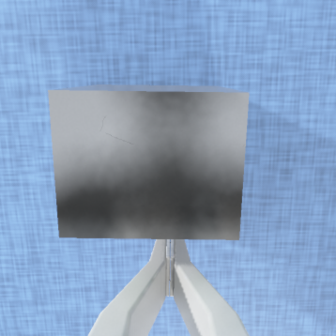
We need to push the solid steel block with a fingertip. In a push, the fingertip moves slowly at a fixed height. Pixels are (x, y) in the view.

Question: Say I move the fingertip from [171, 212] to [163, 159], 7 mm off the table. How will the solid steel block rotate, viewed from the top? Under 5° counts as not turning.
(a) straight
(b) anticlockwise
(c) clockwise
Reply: a
